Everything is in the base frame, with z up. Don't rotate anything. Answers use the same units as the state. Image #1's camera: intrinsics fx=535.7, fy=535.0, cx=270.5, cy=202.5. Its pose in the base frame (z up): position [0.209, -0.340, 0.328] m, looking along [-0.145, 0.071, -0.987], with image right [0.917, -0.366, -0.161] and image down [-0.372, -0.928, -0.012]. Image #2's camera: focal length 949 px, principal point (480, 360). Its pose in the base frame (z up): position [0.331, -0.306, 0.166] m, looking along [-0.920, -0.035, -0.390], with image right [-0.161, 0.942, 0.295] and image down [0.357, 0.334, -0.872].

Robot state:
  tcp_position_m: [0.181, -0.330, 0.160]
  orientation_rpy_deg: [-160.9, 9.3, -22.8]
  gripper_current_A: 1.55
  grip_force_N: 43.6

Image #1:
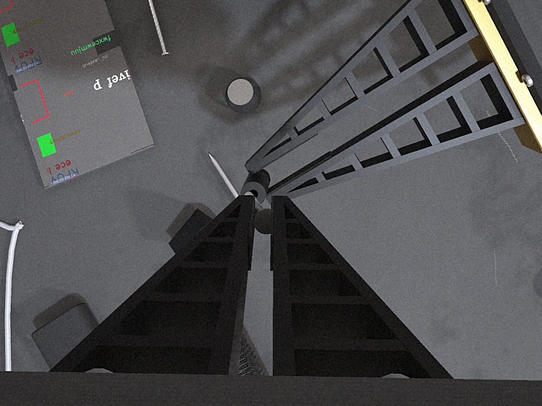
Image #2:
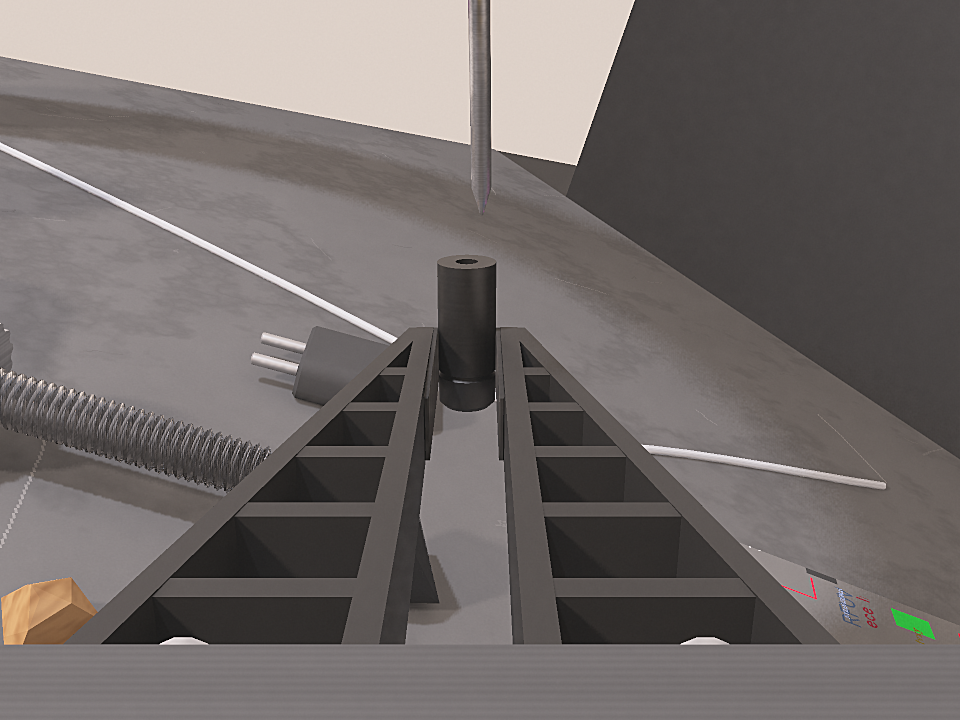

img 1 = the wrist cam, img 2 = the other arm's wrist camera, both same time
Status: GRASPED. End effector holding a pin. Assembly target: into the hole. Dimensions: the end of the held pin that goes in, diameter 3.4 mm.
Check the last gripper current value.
1.55 A
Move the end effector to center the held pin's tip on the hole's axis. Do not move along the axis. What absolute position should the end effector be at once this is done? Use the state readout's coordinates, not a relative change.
[0.181, -0.332, 0.159]
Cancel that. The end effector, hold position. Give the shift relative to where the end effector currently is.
[0.000, 0.000, 0.000]
